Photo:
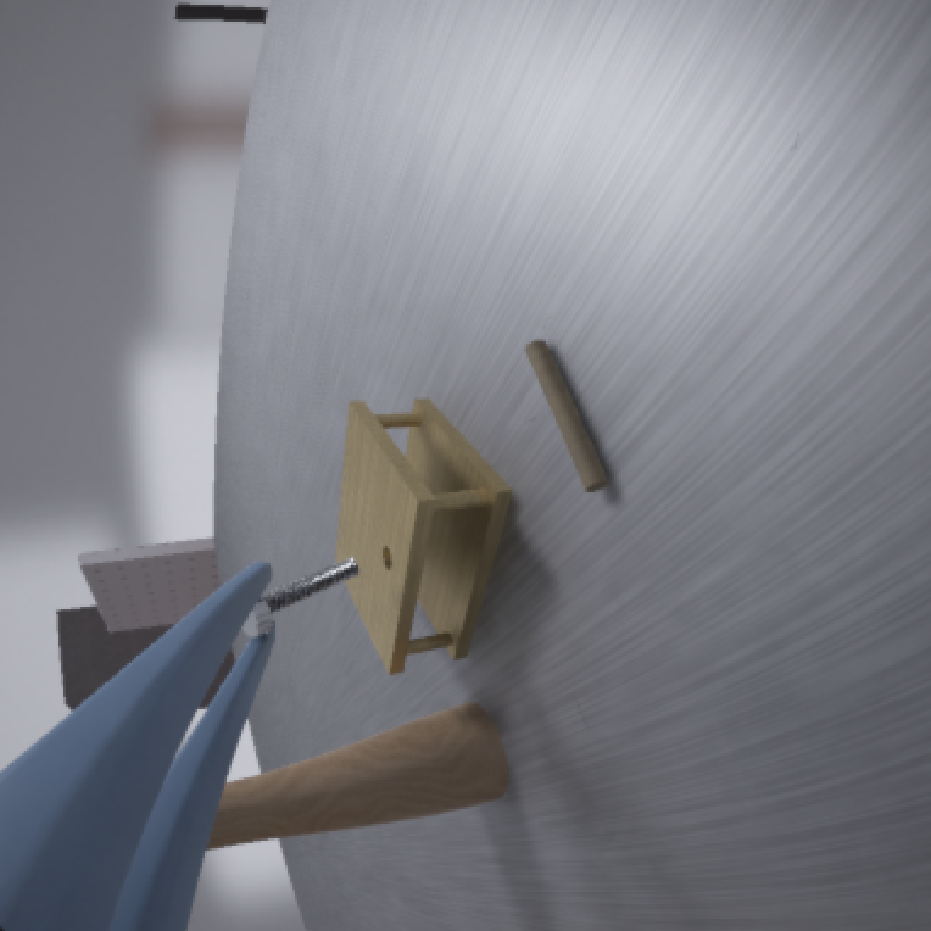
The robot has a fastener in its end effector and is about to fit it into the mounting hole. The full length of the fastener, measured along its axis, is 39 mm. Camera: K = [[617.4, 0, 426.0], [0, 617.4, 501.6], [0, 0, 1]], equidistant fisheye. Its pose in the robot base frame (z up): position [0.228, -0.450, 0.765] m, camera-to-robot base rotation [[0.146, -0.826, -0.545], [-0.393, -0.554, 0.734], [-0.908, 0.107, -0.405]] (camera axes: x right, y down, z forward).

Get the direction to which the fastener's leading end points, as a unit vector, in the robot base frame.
[-0.03, 0.36, -0.93]

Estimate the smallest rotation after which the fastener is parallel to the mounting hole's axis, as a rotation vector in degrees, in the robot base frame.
[-21, -2, 0]

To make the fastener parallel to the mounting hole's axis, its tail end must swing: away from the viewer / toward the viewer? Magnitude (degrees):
Away, 17 degrees

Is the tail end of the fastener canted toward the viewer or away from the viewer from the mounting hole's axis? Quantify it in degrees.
Toward, 17 degrees

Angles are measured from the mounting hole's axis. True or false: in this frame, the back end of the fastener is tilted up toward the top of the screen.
False

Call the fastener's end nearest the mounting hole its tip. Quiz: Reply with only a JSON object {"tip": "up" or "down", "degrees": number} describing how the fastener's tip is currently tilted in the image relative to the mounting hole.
{"tip": "up", "degrees": 13}

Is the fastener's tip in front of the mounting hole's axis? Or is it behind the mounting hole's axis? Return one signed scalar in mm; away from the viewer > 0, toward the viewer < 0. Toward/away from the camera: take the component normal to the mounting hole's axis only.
2

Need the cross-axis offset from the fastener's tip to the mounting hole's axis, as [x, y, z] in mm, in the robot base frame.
[2.1, -0.8, 0.0]
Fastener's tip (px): (354, 566)
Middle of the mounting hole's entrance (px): (387, 558)
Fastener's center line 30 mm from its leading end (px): (270, 602)
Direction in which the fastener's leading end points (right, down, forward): [0.70, -0.27, 0.65]
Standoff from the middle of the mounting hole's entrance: 10 mm
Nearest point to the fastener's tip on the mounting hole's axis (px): (355, 563)
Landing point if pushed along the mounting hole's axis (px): (385, 561)
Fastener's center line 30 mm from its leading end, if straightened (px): (256, 580)
